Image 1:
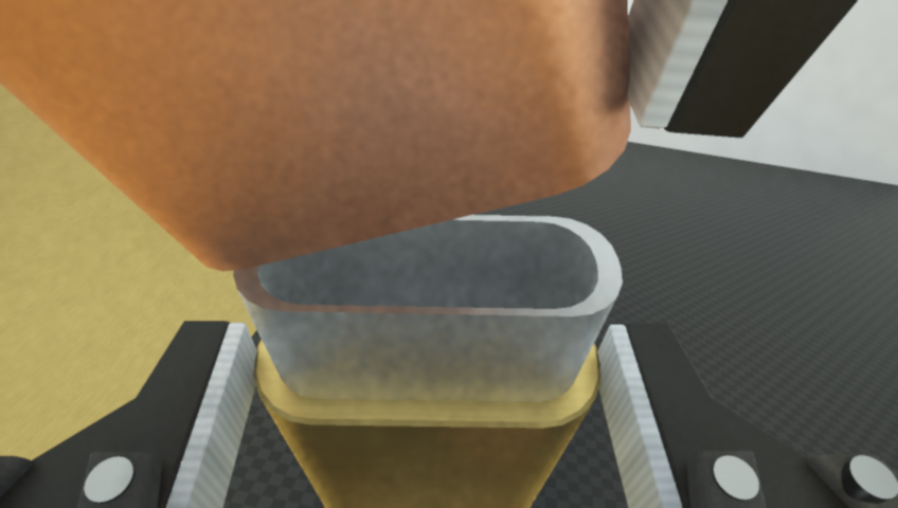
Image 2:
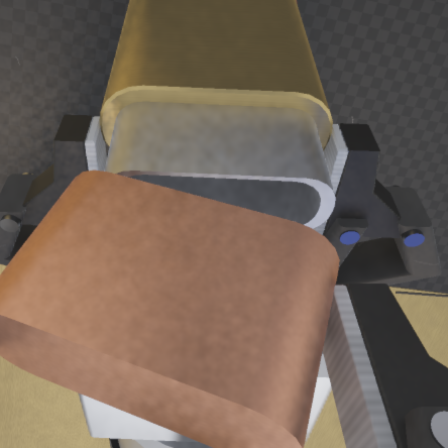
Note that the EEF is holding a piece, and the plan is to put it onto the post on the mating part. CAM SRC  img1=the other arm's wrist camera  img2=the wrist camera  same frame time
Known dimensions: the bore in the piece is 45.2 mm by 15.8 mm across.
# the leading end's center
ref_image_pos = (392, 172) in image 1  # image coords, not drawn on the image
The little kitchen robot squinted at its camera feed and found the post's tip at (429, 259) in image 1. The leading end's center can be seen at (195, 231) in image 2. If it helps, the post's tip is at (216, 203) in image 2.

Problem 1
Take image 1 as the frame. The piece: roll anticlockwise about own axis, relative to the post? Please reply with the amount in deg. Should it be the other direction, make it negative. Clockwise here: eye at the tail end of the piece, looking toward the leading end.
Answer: 2
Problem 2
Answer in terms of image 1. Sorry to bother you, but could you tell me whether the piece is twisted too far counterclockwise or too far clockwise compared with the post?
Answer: Counterclockwise
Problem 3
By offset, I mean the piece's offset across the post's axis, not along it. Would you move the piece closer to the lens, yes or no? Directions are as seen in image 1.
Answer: Yes
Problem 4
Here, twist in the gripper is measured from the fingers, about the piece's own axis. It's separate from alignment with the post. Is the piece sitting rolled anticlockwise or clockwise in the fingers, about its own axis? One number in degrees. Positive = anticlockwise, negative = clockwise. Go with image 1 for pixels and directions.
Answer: 3
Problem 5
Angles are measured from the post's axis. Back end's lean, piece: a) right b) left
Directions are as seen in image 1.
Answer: b
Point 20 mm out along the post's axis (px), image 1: (430, 110)
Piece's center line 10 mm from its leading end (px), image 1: (350, 92)
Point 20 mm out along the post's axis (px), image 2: (218, 292)
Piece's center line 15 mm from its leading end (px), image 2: (162, 302)
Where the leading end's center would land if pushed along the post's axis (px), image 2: (196, 189)
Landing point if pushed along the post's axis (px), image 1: (397, 237)
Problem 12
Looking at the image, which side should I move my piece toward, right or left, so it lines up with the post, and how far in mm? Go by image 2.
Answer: Right, 4 mm
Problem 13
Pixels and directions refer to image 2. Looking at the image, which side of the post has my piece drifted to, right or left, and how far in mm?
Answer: Left, 4 mm
